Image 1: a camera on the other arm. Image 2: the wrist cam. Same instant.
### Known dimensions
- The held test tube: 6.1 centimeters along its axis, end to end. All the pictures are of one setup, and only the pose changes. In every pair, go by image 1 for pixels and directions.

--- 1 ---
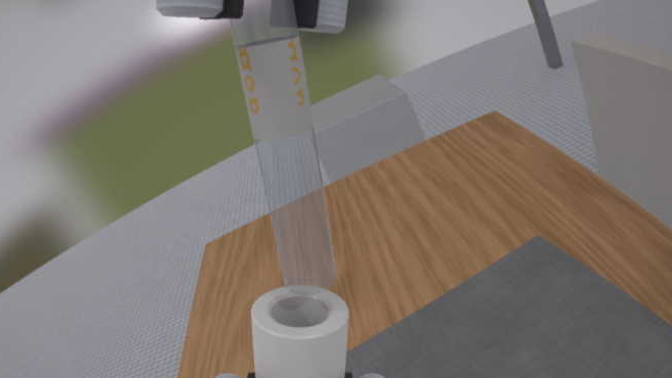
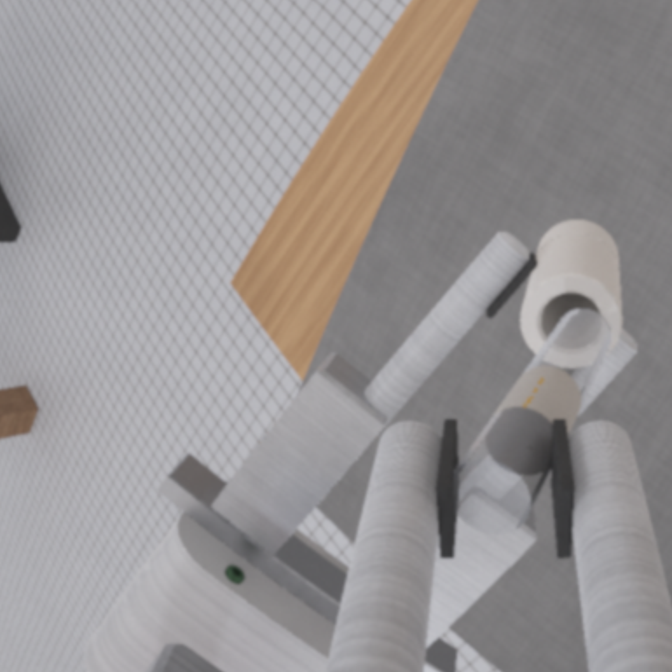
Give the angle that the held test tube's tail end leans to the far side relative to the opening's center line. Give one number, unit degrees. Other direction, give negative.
-3.7

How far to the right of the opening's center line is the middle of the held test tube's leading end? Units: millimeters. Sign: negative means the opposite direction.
2

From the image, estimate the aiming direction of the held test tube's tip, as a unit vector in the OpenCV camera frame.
[0.16, 0.83, 0.53]

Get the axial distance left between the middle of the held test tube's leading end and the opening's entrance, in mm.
5

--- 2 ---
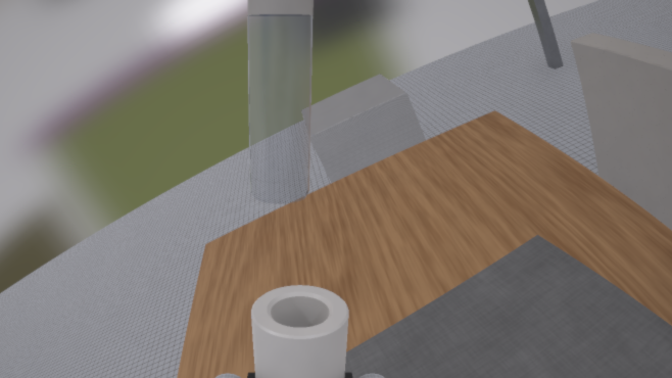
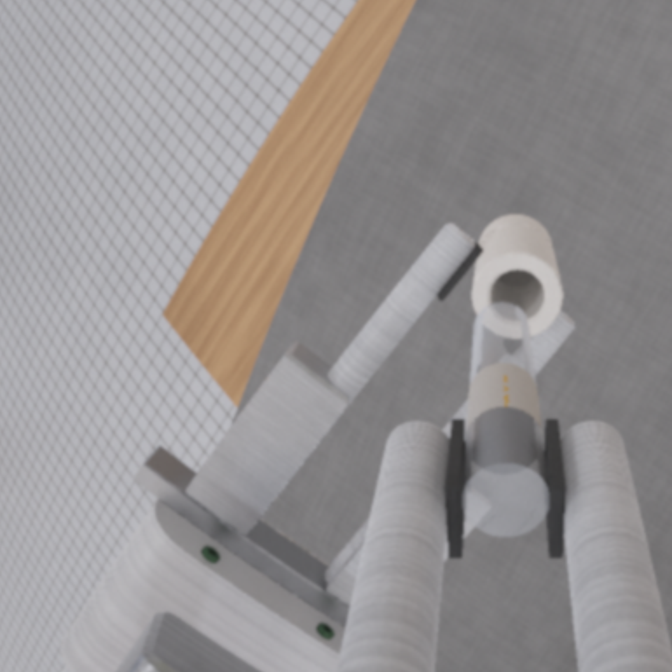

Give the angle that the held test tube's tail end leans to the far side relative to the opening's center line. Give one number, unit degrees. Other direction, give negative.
0.1

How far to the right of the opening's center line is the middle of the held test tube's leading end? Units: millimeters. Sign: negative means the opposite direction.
-3

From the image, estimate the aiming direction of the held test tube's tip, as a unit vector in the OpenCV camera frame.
[-0.01, 0.88, 0.48]

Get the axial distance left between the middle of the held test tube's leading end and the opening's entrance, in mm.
24

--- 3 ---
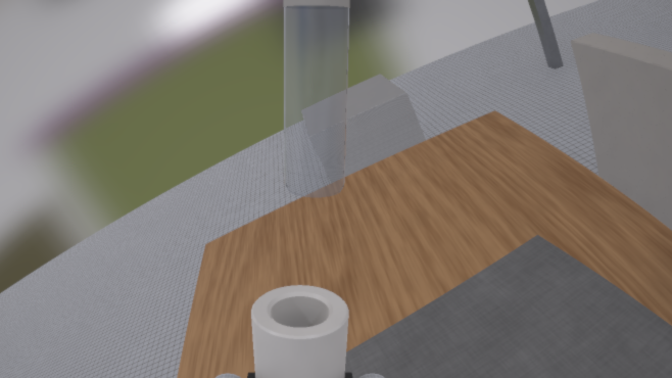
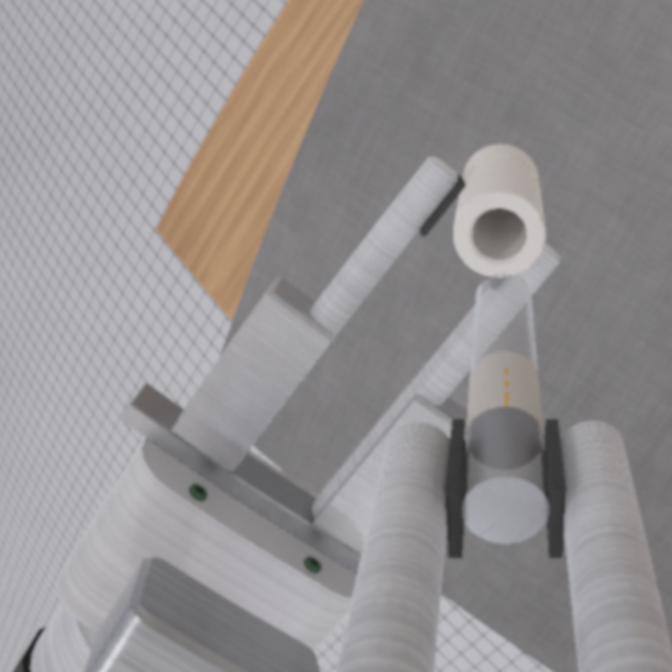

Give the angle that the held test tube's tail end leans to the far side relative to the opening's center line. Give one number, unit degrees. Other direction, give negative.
0.2

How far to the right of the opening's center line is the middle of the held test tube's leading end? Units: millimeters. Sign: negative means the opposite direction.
2

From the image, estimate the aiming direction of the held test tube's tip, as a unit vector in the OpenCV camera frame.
[0.00, 0.88, 0.48]

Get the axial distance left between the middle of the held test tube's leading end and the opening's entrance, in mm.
25
